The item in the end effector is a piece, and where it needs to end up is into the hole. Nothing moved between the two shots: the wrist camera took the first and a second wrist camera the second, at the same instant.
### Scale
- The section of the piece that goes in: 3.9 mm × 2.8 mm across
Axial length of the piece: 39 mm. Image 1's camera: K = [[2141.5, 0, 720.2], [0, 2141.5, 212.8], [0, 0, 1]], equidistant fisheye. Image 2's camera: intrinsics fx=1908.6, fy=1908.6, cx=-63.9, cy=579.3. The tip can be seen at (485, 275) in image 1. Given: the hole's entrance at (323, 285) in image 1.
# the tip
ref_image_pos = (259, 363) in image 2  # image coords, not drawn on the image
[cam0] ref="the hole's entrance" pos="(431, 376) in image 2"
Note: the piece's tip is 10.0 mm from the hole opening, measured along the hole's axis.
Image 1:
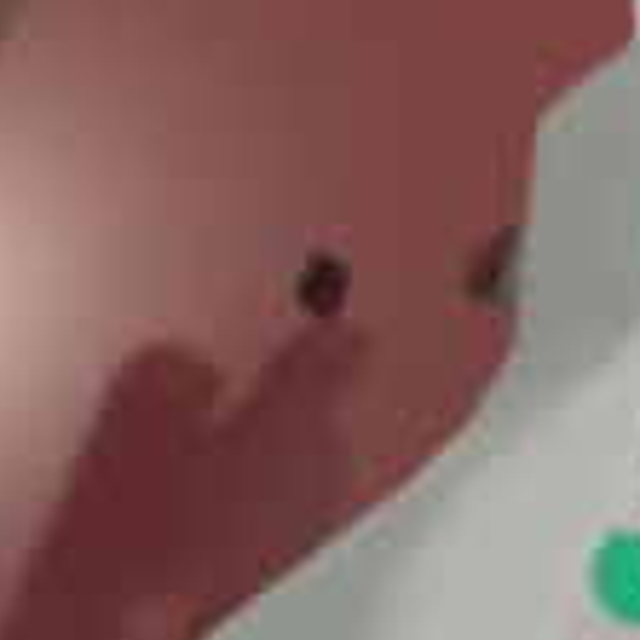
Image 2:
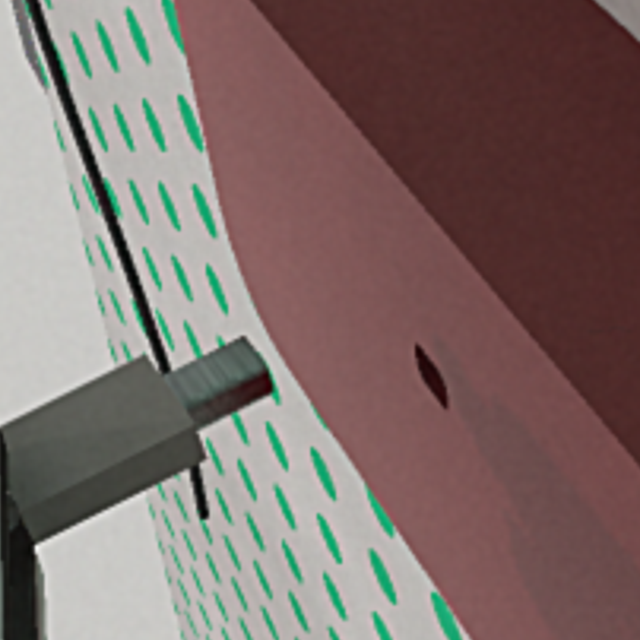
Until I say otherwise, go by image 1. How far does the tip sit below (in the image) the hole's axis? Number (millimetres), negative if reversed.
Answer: 3.7
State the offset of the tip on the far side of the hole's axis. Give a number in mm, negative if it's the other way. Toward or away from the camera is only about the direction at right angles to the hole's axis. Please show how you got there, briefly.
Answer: Image 1: tip at (485, 275), hole at (323, 285)
Image 2: tip at (259, 363), hole at (431, 376)
Let g be the gap along the axis, d the offset away from image 1's camera, and s the offset downward in image 1
s ≈ 3.7 mm
In image 1 it looks 9.3 mm out along the axis: 0.58 g + 0.81 d - 0.02 s = 9.3
In image 2 it looks 8.9 mm out along the axis: 0.97 g + 0.03 d - 0.25 s = 8.9
Solving: g = 10.0 mm, d = 4.4 mm
Answer: 4.4
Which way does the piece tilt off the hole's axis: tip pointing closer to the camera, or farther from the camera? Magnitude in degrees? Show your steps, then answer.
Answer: Tip at (485, 275)
10 mm back along its center line: (577, 233)
If it were straight, that would be at (584, 231)
The difference has a component of 7.0 px closer to the camera
At about 12.55 px/mm, that's 7.0 / 12.55 = 0.6 mm
Its tail end leans asin(0.6 / 10) = 3° that way, so its tip points farther from the camera
Answer: farther, 3°
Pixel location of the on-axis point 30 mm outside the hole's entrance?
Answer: (616, 144)
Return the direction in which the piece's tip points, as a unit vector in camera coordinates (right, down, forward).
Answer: [-0.63, 0.27, 0.73]
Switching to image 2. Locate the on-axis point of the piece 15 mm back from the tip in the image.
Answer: (36, 475)
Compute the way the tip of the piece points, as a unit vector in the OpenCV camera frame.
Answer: [0.89, -0.45, -0.02]
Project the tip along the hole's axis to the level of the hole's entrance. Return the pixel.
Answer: (412, 297)
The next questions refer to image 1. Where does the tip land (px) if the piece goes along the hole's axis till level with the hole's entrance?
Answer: (396, 314)
